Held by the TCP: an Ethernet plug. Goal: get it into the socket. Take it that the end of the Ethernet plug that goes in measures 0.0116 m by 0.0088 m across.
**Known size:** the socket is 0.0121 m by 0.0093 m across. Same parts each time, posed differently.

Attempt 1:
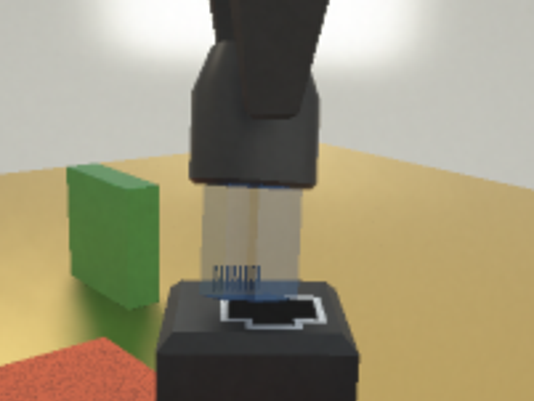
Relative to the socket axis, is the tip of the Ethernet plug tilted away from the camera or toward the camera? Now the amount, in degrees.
Toward, 16°

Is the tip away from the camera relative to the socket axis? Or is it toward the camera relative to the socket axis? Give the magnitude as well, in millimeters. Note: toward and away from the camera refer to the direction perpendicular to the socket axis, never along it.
0 mm

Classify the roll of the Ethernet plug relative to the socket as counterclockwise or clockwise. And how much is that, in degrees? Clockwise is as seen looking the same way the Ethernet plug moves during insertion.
Counterclockwise, 30°
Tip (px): [248, 297]
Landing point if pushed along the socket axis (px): [248, 308]

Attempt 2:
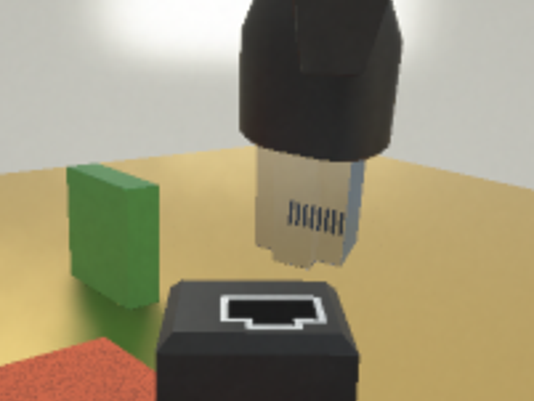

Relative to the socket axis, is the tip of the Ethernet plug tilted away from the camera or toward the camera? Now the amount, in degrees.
Away, 14°

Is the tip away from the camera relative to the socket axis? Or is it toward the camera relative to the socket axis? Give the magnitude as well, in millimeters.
Toward, 2 mm

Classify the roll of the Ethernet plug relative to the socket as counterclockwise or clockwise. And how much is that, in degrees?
Clockwise, 25°
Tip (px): [305, 244]
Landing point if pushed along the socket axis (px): [302, 317]

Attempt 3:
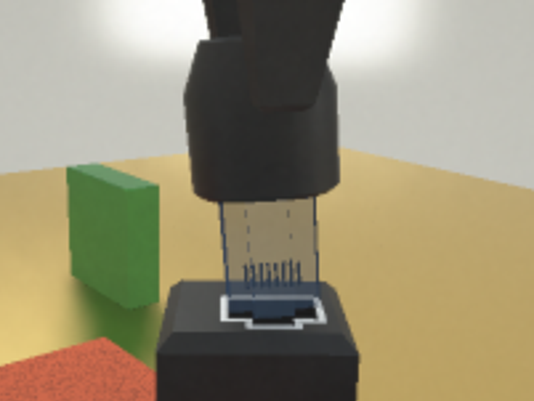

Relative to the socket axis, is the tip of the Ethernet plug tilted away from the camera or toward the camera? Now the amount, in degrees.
Away, 2°

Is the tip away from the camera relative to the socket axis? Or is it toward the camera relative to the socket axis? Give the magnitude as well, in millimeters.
Toward, 4 mm

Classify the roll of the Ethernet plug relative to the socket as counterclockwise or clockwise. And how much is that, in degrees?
Clockwise, 2°
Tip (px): [274, 300]
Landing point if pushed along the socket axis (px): [273, 321]

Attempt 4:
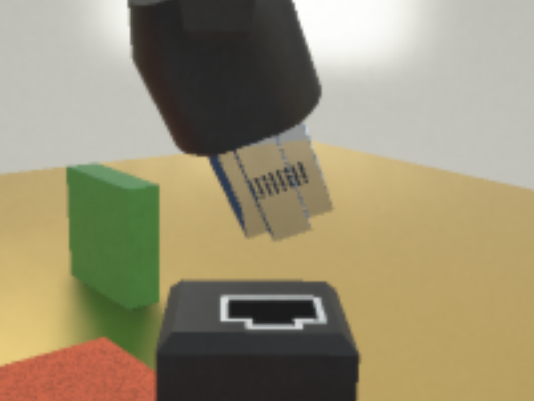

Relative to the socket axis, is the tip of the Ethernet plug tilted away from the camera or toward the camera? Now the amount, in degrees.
Away, 27°

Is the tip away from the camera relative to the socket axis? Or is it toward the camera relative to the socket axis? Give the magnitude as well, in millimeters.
Toward, 1 mm

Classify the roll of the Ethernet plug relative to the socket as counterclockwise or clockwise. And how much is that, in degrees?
Counterclockwise, 1°
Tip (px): [286, 209]
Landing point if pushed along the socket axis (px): [282, 311]

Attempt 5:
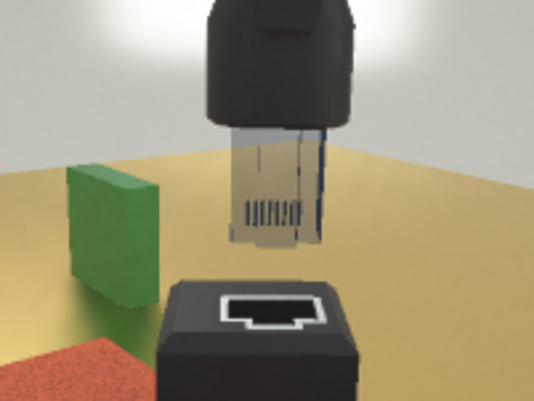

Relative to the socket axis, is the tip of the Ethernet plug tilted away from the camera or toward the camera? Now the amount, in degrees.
0°

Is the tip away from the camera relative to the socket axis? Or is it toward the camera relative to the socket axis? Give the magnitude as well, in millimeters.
0 mm

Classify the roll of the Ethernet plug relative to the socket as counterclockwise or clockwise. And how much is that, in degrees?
0°
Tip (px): [274, 236]
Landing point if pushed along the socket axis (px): [271, 308]
